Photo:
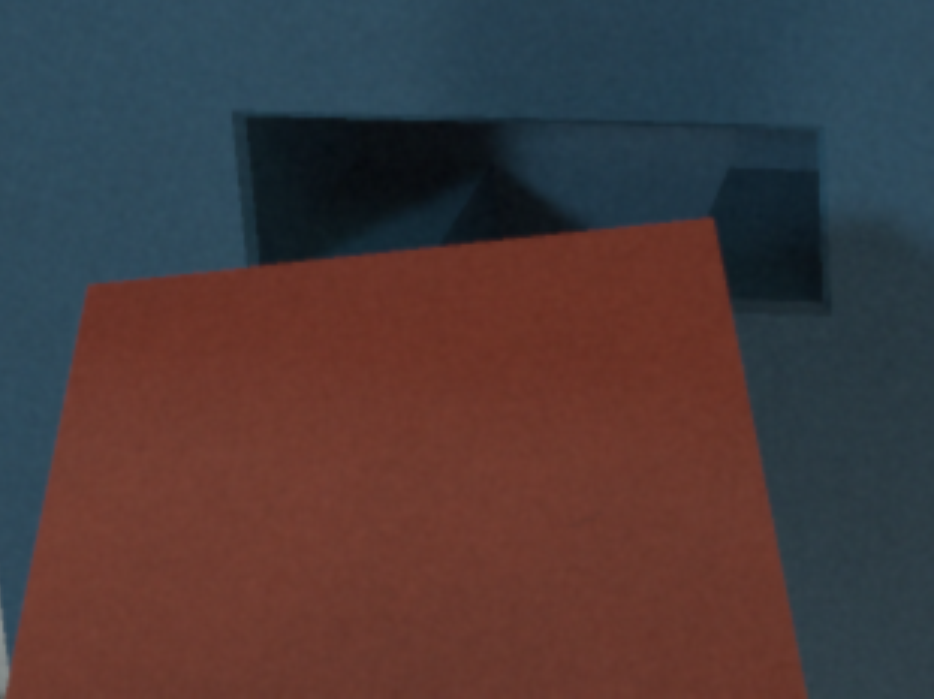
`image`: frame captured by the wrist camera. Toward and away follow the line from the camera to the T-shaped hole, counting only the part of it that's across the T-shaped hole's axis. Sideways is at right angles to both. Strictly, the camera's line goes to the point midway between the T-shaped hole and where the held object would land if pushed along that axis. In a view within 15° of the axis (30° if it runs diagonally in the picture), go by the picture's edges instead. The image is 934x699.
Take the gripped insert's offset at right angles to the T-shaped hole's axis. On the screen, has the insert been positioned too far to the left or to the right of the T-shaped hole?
It has been positioned too far to the left.
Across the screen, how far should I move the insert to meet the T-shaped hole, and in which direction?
2.7 mm to the right
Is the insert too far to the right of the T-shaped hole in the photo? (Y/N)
N
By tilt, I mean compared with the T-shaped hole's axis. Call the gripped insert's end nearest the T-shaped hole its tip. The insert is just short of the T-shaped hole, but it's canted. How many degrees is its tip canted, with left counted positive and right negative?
+17°
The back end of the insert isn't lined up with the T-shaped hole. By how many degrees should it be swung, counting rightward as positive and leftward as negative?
-17°
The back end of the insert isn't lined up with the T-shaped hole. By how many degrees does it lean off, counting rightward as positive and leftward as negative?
+17°
